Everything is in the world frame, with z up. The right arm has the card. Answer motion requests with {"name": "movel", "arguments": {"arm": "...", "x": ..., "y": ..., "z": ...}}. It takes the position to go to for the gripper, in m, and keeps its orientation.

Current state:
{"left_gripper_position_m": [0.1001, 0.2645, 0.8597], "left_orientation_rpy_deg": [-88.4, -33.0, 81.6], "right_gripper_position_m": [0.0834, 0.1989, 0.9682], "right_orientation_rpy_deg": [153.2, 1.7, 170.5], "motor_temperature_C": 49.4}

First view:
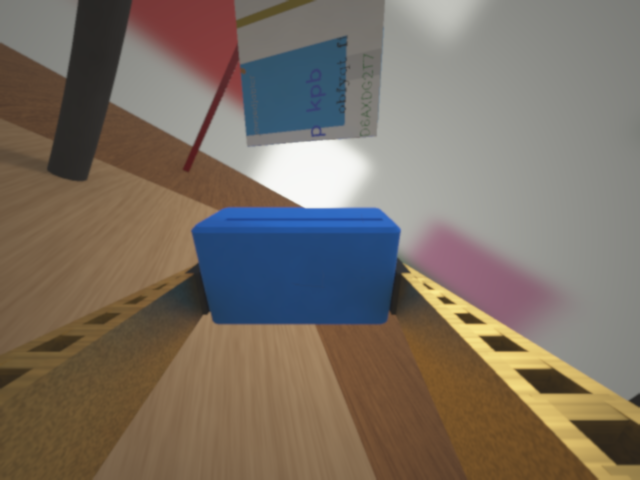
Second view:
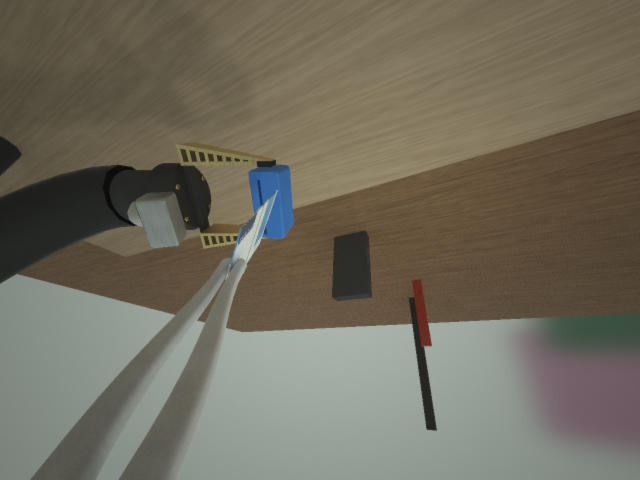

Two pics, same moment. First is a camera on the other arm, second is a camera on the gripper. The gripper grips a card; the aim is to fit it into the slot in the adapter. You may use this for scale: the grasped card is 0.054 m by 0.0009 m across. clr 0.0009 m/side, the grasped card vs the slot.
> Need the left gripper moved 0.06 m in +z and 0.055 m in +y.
{"name": "movel", "arguments": {"arm": "left", "x": 0.1001, "y": 0.3195, "z": 0.9197}}
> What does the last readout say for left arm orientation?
[-88.4, -33.0, 81.6]
